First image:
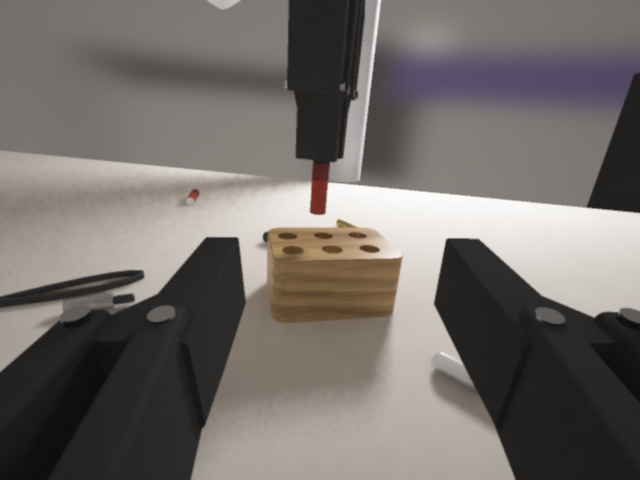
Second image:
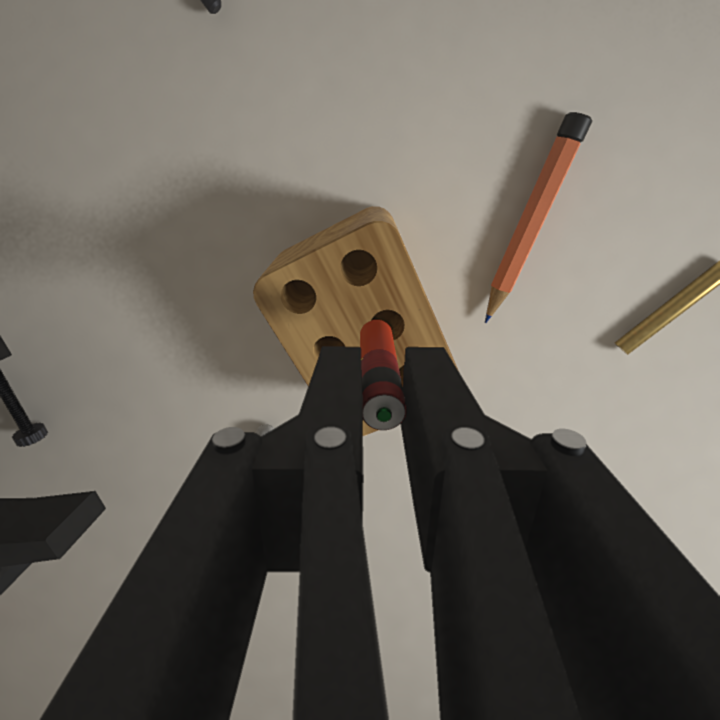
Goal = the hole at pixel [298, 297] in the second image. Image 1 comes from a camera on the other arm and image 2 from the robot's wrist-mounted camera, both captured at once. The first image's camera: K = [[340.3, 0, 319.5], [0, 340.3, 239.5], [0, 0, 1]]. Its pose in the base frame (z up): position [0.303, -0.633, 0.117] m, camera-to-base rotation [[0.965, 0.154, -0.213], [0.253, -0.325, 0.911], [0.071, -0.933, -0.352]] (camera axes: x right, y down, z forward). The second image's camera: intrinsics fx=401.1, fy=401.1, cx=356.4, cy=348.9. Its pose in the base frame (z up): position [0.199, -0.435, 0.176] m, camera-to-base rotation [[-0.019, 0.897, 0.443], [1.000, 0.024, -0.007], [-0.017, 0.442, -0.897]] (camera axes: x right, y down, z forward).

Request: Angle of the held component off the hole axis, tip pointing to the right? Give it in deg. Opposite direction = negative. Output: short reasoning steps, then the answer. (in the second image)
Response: Tip at (375, 334)
30 mm back along its center line: (380, 381)
If it were straight, that would be at (378, 381)
The difference has a component of 1.9 px to the right
At about 3.82 px/mm, that's 1.9 / 3.82 = 0.5 mm
Its rear end leans asin(0.5 / 30) = 1° that way, so its tip points to the left
So: -1
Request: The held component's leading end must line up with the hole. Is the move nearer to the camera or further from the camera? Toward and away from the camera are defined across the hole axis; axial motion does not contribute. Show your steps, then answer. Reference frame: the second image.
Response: The second image: tip at (375, 334), hole at (298, 297)
The first image: tip at (317, 213), hole at (292, 250)
Let g be the gap along the axis, d the offset away from the second image's camera, and s the offset to the right in the second image
s ≈ 28.1 mm
In the second image it looks 0.3 mm out along the axis: 0.36 g + 0.9 d - 0.25 s = 0.3
In the first image it looks 24.3 mm out along the axis: 0.92 g - 0.18 d + 0.34 s = 24.3
Solving: g = 16.3 mm, d = 1.6 mm
So: nearer
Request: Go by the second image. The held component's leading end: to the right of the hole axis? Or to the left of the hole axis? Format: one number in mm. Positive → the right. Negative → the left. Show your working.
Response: Tip at (375, 334), hole at (298, 297)
Gap along the axis ≈ 16.3 mm
Pushed straight in, it lands at (374, 315)
Its miss has a component of 78.4 px to the right
Scale that way ≈ 2.78 px/mm
Offset = 78.4 / 2.78 = 28.2 mm
So: +28.2
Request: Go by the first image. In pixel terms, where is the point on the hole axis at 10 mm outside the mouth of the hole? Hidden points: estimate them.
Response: (293, 234)
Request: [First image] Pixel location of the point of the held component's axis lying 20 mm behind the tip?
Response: (319, 182)
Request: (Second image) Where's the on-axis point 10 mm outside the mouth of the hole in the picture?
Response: (294, 306)
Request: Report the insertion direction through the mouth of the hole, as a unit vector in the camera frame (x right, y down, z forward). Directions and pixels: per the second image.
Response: [0.02, -0.44, 0.90]
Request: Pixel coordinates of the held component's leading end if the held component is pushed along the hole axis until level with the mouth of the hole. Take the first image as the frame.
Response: (315, 237)
